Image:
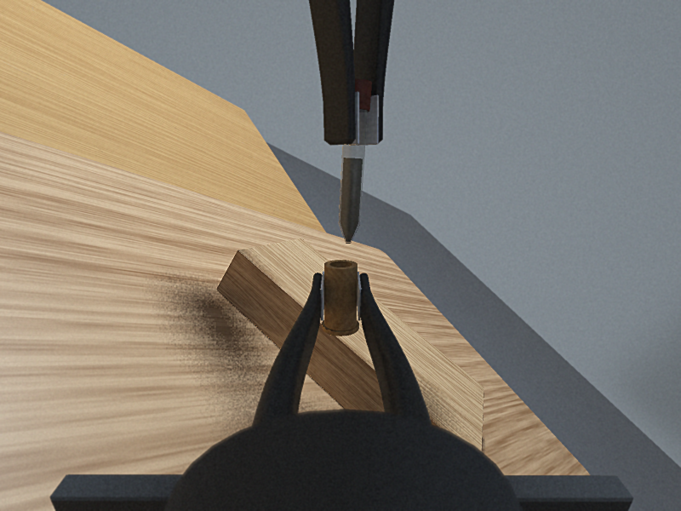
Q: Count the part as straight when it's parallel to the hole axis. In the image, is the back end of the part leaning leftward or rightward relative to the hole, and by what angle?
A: Rightward, 3°

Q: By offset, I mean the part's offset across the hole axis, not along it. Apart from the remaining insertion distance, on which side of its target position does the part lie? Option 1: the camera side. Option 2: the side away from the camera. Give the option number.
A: 1

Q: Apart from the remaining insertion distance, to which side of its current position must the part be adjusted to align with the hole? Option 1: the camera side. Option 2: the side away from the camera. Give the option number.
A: 2

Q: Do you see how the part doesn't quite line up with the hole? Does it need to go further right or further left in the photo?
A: It needs to go further left.

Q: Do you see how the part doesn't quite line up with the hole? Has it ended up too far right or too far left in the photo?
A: It's ended up too far right.
